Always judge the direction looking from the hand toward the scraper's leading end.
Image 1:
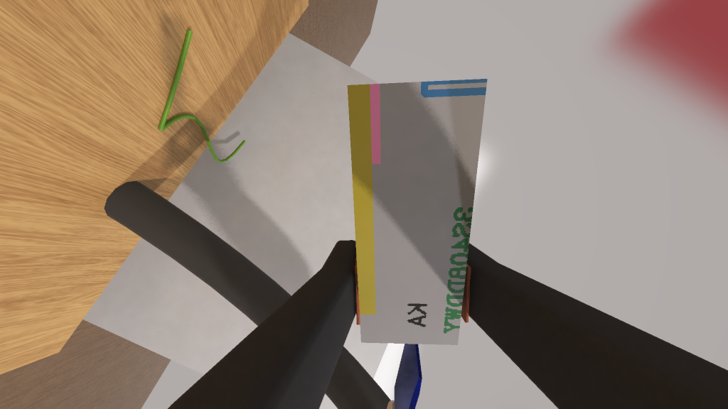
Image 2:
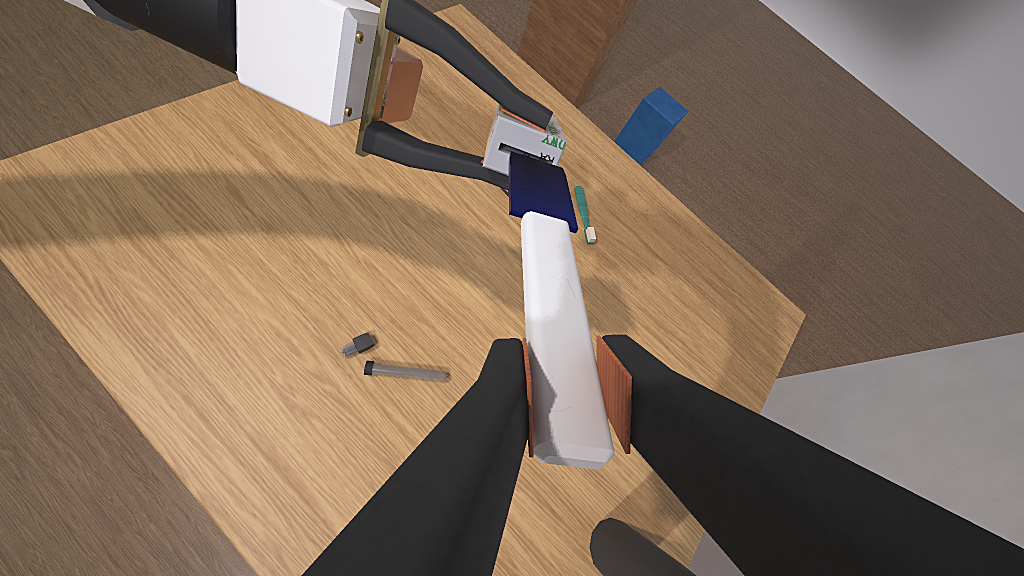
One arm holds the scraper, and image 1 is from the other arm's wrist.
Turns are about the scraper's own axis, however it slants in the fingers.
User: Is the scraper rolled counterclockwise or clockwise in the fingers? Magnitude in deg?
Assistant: Clockwise, 20.2°
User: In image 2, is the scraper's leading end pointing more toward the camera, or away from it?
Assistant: Away
